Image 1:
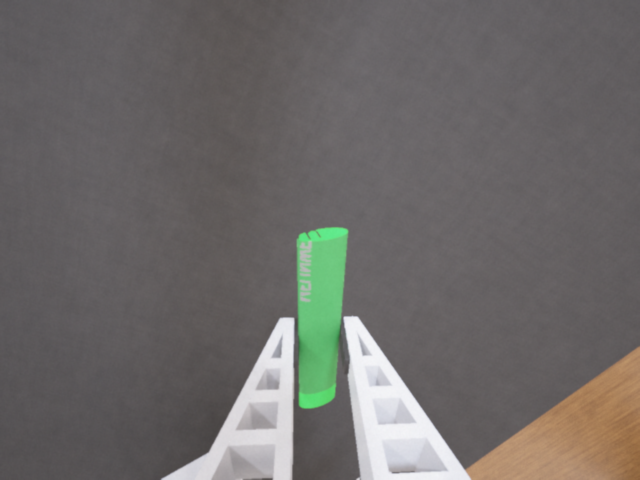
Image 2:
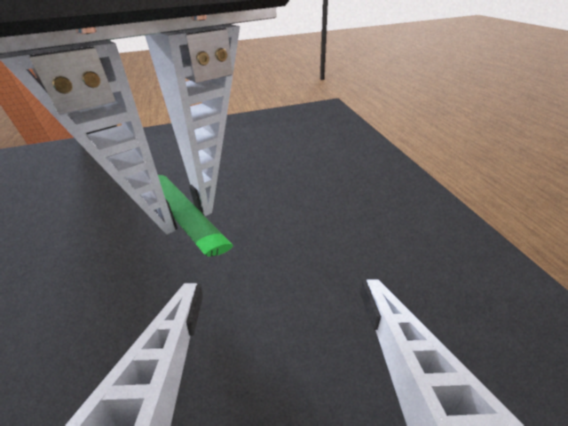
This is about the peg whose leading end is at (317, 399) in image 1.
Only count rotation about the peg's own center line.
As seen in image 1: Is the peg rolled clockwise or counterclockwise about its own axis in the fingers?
Counterclockwise
